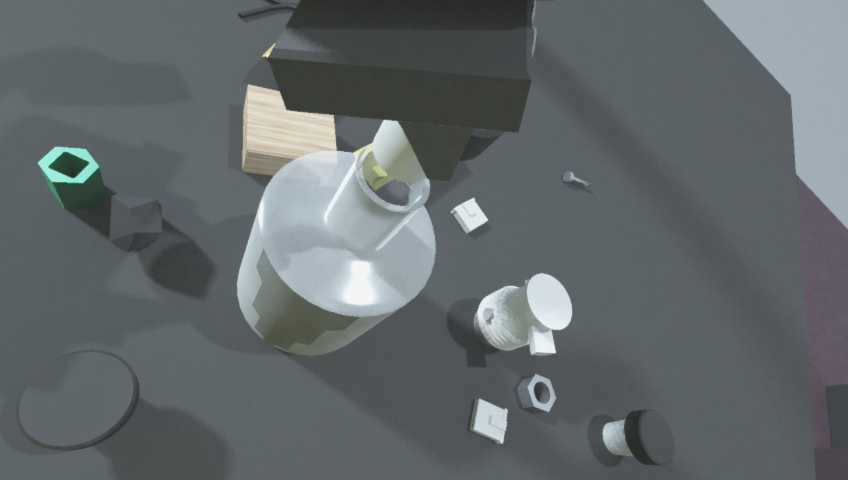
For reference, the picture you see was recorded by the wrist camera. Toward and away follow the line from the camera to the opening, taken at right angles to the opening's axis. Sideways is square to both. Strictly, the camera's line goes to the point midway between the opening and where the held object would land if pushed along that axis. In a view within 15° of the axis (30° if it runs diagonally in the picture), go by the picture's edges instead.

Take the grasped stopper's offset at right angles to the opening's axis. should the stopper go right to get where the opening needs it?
yes

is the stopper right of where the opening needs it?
no

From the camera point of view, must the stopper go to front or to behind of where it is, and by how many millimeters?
To behind, 2 mm

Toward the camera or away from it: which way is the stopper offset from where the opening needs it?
Toward

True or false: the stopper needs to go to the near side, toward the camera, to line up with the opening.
False

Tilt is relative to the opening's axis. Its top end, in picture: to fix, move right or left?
left
